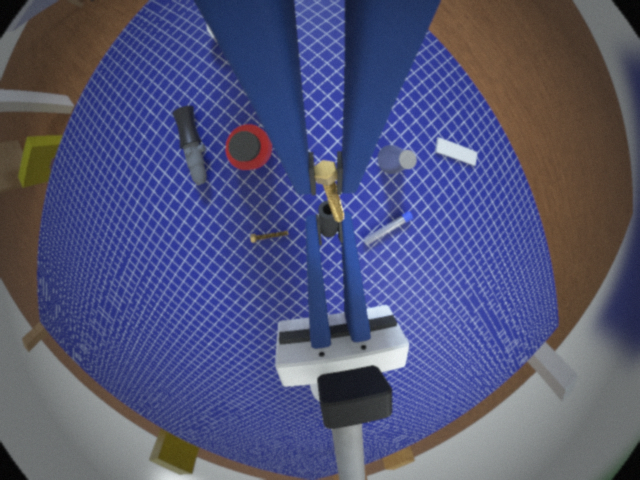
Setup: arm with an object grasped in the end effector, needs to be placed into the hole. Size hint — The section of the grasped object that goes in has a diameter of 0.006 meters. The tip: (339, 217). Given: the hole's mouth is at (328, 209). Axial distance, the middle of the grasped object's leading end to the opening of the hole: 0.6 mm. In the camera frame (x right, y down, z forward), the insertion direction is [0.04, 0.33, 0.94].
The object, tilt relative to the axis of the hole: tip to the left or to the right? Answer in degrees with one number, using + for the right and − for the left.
+10

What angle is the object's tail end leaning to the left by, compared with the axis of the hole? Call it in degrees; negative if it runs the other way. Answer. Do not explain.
+10

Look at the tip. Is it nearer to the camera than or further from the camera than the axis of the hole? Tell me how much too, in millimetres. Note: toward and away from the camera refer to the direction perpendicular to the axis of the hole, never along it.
5.2 mm nearer

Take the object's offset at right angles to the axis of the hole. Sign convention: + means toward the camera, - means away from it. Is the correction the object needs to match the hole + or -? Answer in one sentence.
The correction is -.

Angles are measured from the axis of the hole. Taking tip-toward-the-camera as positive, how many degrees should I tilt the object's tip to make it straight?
-2 degrees

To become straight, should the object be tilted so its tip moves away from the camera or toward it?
It should be tilted so its tip moves away from the camera.

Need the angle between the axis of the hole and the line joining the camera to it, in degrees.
27

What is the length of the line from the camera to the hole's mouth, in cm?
13.7 cm

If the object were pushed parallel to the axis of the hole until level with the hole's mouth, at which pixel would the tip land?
(339, 217)
